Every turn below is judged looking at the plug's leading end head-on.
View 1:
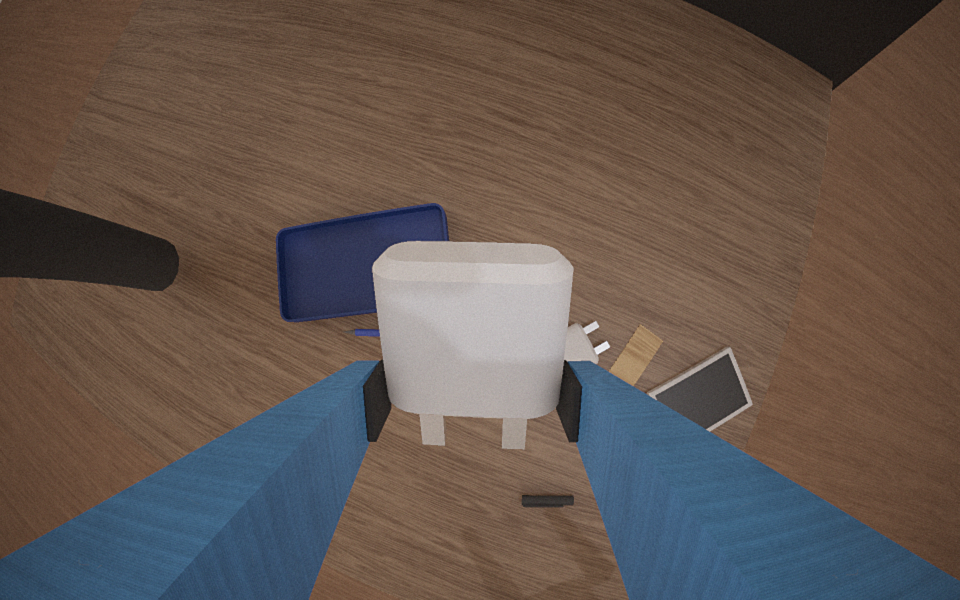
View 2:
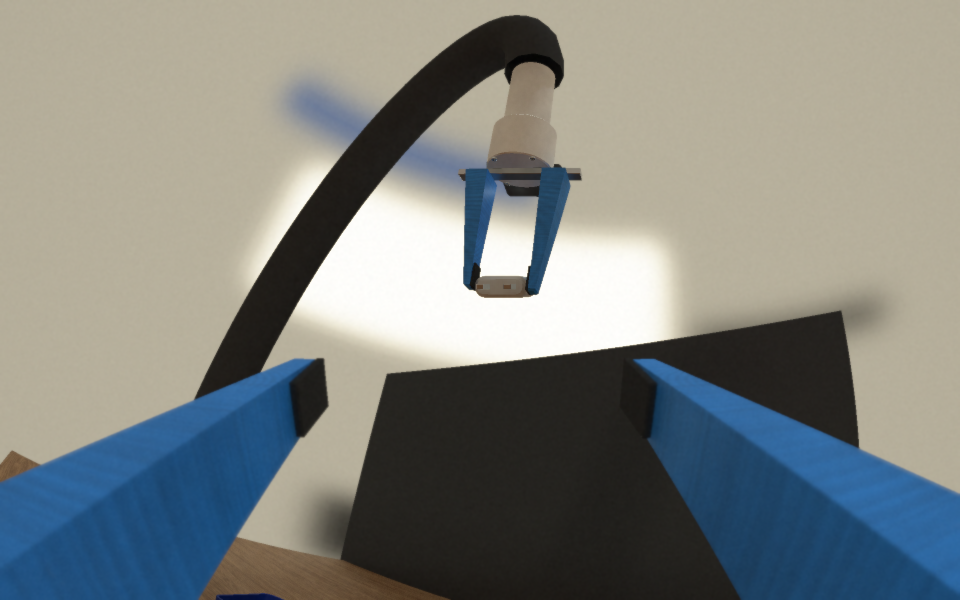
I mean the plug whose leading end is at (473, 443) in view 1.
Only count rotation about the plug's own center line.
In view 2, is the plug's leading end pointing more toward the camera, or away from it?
toward
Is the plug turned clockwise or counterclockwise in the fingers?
counterclockwise
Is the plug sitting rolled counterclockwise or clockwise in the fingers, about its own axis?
counterclockwise
